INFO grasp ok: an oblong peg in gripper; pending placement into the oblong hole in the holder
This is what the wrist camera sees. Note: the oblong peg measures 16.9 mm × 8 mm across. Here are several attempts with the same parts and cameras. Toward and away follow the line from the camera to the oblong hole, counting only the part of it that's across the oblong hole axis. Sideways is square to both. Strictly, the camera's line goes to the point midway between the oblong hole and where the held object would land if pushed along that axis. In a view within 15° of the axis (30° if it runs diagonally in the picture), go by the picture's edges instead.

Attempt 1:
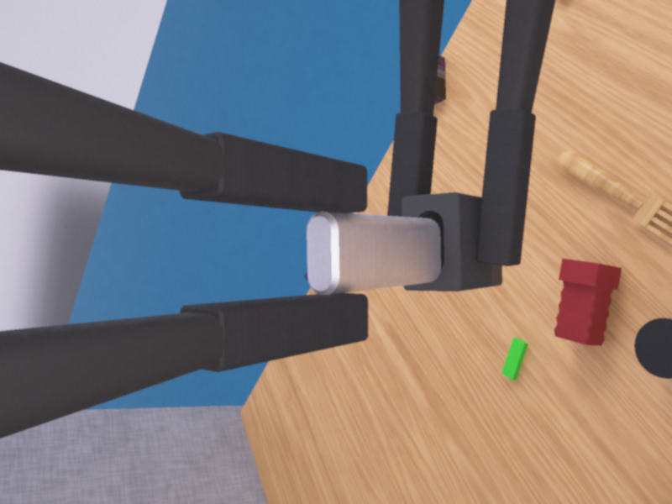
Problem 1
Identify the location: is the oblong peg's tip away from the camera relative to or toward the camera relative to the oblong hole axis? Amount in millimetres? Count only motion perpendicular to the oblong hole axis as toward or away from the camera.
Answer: 0 mm
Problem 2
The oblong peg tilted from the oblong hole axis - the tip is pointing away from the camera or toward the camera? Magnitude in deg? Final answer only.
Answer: 0 degrees
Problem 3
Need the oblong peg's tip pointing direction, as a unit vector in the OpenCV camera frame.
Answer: [0.60, -0.01, 0.80]

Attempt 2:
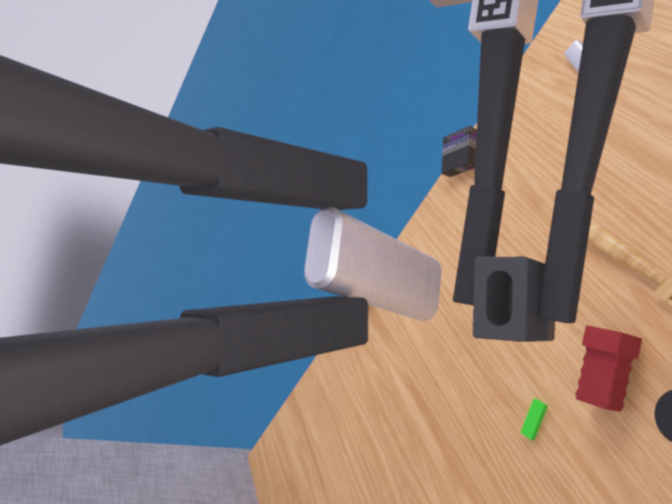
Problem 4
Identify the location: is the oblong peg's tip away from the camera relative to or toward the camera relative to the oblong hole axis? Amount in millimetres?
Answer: Away, 5 mm
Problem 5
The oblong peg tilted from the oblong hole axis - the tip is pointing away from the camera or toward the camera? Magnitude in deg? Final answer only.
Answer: Toward, 1 degree
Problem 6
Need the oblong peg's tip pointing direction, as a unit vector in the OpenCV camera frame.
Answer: [0.59, 0.24, 0.77]

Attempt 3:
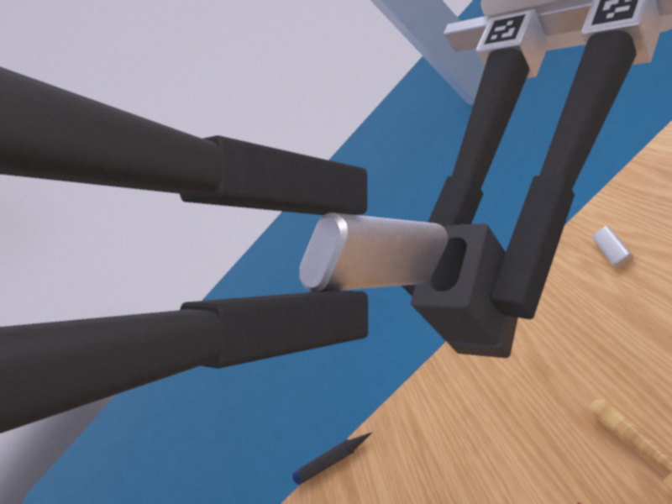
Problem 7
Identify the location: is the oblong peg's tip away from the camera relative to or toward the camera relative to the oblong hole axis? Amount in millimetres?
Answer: Away, 2 mm
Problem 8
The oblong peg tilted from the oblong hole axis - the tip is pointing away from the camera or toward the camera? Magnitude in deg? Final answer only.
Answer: Away, 26 degrees
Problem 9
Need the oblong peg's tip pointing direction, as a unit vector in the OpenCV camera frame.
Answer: [0.60, 0.01, 0.80]
